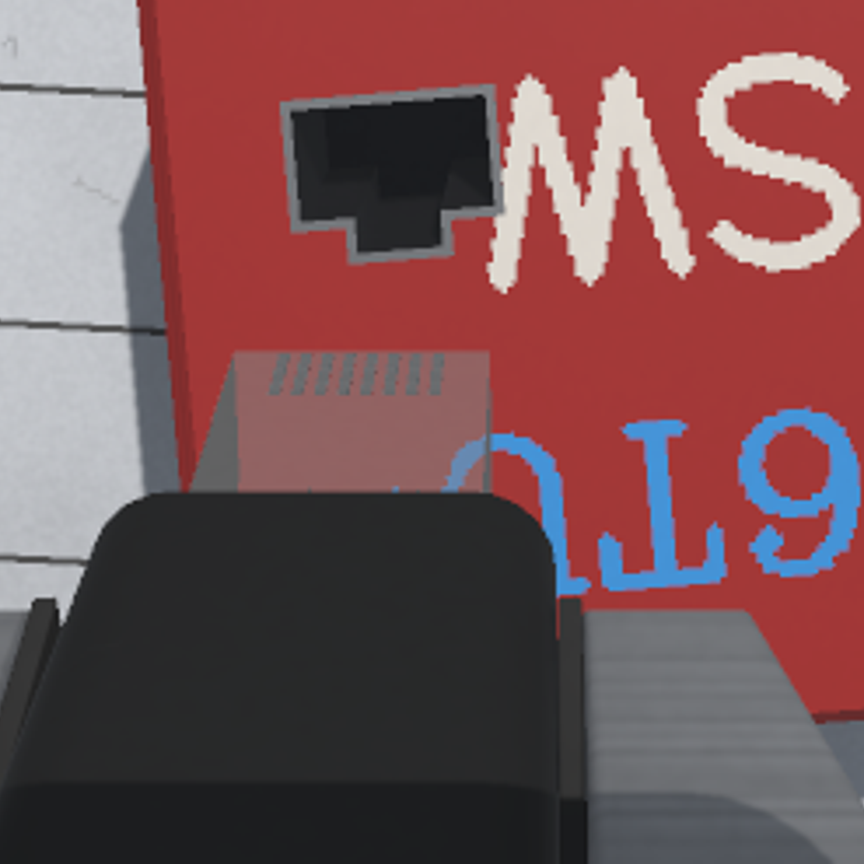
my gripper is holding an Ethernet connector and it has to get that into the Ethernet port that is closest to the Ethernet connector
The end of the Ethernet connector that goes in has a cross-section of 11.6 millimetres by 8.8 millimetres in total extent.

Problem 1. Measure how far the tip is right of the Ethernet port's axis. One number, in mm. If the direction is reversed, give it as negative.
1

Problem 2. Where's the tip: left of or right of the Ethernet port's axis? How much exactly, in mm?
right, 1 mm

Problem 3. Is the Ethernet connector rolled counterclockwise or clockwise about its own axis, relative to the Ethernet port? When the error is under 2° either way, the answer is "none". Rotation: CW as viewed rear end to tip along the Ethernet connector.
clockwise

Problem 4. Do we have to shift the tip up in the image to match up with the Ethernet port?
yes

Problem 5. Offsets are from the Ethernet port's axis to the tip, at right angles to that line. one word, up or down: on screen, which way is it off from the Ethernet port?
down

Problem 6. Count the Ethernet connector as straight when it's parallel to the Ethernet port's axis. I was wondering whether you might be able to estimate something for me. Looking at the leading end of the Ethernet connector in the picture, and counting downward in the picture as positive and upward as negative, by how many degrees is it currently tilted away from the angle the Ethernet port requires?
-11.3°

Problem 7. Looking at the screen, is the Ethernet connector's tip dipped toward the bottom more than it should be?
No

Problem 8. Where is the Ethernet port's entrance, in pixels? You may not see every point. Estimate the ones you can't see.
[392, 158]

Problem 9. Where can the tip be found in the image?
[364, 414]

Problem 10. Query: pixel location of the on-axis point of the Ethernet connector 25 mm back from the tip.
[293, 819]

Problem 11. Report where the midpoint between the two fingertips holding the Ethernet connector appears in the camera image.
[313, 671]

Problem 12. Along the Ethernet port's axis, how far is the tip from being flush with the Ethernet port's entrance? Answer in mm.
Hard to tell from nearly end-on: about 24 to 37 mm. A look from the side would help.

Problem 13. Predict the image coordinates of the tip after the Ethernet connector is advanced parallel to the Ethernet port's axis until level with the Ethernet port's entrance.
[408, 258]
